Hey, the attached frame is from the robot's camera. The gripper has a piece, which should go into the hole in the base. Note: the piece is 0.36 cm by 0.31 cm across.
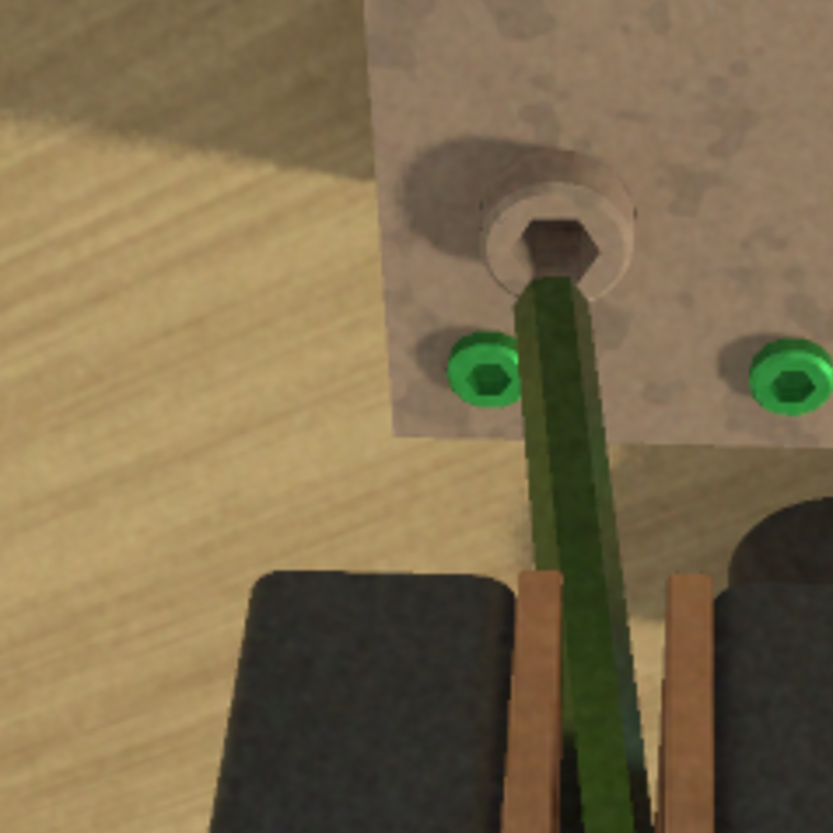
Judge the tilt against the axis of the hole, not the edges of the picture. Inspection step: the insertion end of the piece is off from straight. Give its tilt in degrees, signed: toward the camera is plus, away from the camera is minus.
-3.3°
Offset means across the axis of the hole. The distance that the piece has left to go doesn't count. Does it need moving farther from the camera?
Yes.
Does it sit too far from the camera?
No.
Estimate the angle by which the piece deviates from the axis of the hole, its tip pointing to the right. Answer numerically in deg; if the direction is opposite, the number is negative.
-5.6
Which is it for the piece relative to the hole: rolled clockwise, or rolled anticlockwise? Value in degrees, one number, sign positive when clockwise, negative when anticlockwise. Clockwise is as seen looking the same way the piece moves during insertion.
0.0
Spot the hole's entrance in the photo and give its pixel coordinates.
x=555, y=251
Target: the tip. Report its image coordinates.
x=550, y=301
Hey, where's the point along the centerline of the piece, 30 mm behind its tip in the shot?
x=598, y=764
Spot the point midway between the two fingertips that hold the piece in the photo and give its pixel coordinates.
x=610, y=752
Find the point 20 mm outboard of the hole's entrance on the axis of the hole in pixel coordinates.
x=538, y=532
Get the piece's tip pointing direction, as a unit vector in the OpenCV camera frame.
[-0.06, -0.70, 0.71]
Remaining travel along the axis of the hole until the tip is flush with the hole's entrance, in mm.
6.1 mm
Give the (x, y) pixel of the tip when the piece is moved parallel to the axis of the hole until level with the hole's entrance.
x=555, y=223
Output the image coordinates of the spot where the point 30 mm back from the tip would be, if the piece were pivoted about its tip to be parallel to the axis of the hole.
x=520, y=792
